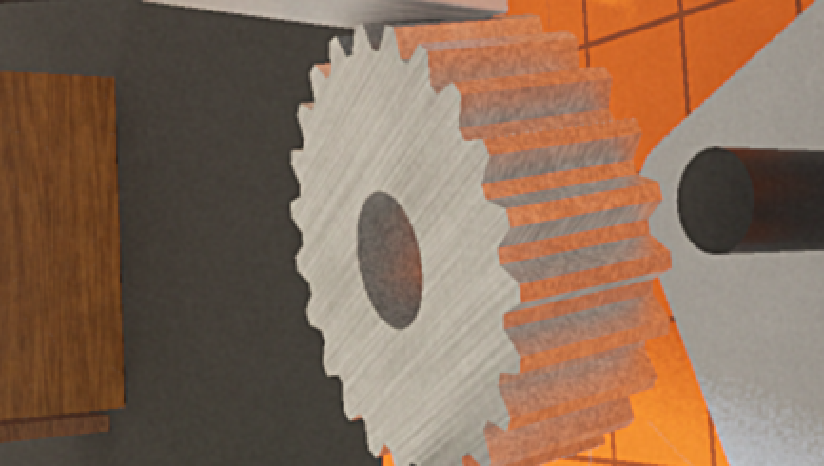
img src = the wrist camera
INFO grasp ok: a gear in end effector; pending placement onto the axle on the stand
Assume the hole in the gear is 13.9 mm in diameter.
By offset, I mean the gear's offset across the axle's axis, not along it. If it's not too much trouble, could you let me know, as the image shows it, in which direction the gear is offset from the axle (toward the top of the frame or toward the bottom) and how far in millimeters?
Toward the bottom of the frame, 3.4 mm

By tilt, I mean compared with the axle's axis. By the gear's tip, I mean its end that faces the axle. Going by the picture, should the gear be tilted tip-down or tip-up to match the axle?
tip-down

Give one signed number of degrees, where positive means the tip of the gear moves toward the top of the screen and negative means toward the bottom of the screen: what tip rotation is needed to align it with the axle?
-8

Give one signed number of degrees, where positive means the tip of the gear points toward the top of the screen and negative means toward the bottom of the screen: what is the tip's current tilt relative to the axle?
8

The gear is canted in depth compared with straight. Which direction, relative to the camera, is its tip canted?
Toward the camera

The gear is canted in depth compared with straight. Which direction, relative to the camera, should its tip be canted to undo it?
Away from the camera

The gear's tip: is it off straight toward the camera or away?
Toward, by 2°.

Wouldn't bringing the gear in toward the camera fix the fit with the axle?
Yes
